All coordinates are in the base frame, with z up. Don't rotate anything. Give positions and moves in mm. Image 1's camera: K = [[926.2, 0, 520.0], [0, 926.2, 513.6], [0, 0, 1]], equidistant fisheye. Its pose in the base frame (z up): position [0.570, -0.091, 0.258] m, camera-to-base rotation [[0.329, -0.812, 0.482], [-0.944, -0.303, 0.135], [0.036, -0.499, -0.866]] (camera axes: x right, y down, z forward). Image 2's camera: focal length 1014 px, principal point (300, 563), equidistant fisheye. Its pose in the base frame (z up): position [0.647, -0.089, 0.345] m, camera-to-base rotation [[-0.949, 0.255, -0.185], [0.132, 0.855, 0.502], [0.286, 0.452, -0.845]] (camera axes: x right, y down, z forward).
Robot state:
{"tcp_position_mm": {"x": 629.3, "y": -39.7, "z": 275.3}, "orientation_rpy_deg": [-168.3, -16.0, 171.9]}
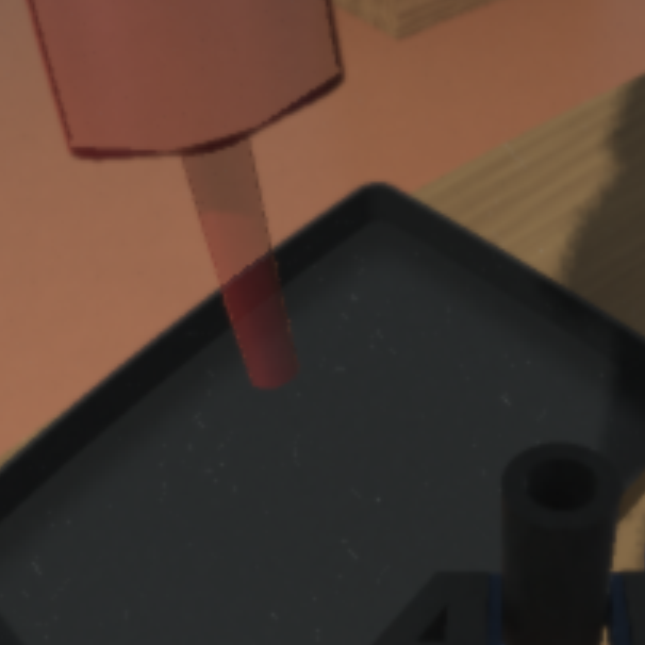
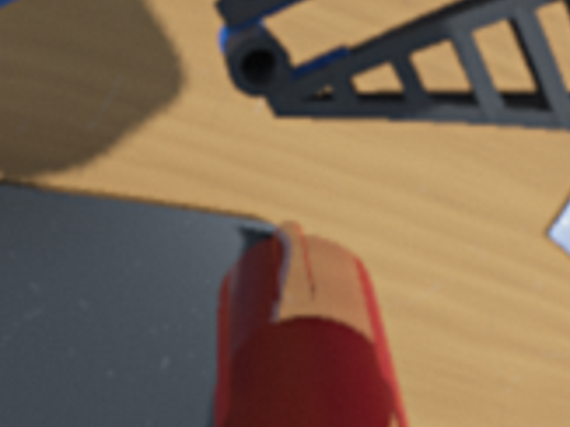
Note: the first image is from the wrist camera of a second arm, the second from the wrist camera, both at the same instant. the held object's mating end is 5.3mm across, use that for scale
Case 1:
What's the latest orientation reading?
[-168.3, -16.0, 171.9]
